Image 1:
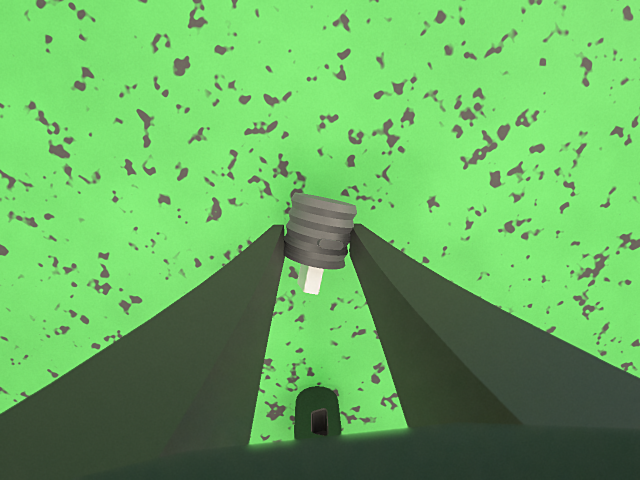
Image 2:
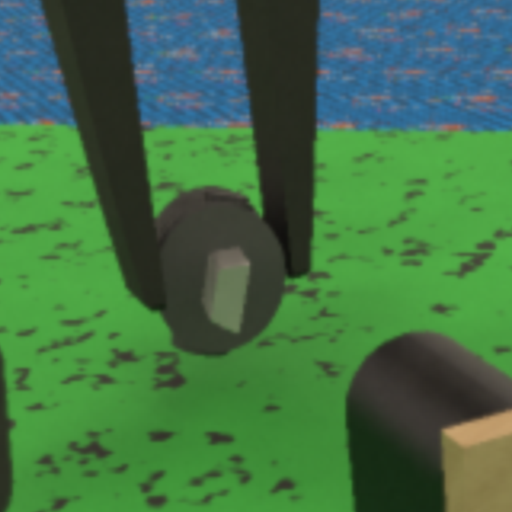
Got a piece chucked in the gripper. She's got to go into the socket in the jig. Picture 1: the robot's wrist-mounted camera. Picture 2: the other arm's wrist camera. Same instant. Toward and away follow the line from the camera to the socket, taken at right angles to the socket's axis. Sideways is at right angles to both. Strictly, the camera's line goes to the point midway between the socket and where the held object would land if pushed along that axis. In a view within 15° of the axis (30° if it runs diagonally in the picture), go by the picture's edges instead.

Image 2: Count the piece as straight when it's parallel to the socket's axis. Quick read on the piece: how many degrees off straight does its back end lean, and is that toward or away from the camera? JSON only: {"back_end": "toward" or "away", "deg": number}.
{"back_end": "away", "deg": 12}

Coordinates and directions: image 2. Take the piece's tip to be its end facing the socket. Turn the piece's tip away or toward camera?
away

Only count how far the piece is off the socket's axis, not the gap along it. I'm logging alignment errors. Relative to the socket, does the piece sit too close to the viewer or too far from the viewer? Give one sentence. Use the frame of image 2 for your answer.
It sits too close to the viewer.

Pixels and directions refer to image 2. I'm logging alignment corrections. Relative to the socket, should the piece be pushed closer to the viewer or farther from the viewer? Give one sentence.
It should be pushed farther from the viewer.

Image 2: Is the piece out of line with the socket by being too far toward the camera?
Yes

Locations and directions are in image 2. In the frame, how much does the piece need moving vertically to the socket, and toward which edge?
3.2 mm, toward the top edge
